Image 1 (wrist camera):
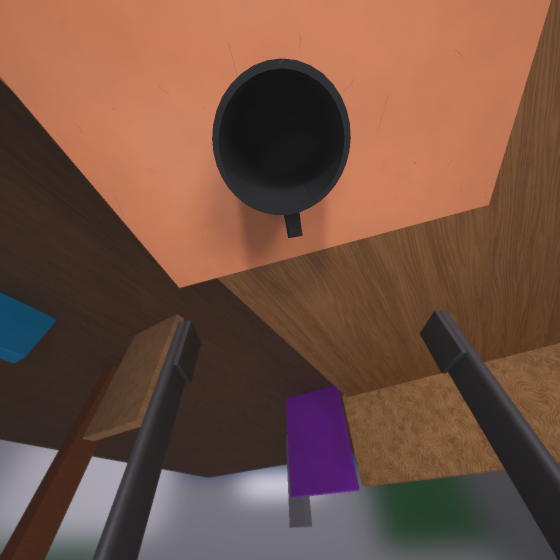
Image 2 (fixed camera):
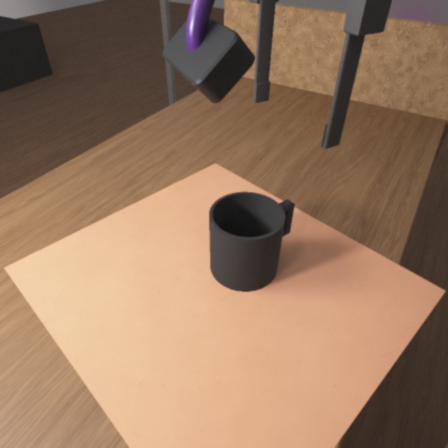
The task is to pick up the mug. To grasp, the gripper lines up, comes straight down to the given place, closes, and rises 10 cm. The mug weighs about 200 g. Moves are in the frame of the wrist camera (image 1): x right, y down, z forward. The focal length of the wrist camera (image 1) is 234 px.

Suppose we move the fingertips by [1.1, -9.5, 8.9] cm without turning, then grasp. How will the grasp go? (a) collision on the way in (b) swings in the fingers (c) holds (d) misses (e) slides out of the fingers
c

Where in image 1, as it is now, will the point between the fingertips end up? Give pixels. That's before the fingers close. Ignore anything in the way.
[310, 190]

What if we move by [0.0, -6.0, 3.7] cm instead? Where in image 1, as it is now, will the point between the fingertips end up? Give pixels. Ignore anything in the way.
[303, 216]

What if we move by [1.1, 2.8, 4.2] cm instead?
[320, 358]

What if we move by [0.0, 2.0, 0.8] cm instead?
[309, 364]

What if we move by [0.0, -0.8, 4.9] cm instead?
[301, 299]

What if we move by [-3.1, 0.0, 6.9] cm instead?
[257, 308]

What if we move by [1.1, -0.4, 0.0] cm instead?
[337, 317]

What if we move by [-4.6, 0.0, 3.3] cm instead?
[226, 315]

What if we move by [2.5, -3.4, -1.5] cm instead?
[382, 245]
